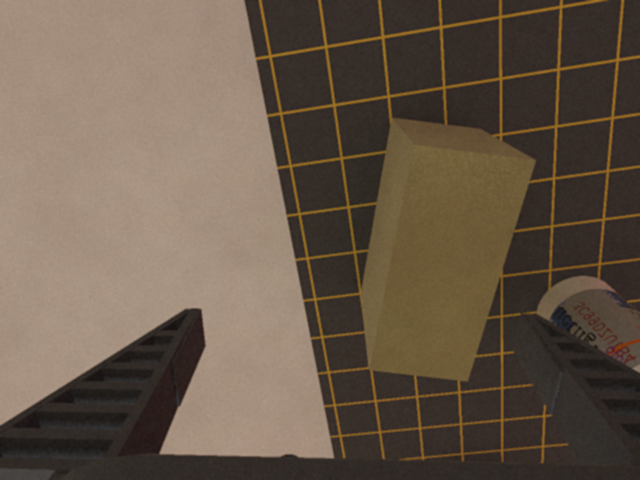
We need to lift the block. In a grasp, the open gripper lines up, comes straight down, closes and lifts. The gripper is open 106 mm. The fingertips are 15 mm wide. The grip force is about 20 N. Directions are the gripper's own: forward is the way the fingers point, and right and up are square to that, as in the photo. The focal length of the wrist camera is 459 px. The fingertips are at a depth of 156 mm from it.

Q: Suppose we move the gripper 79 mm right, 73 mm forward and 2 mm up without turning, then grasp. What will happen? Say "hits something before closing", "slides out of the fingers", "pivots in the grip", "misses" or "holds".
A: hits something before closing

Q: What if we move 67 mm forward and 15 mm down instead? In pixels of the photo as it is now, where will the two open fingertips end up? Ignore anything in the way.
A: (242, 276) and (460, 279)

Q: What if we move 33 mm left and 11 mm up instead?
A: (103, 298) and (421, 303)
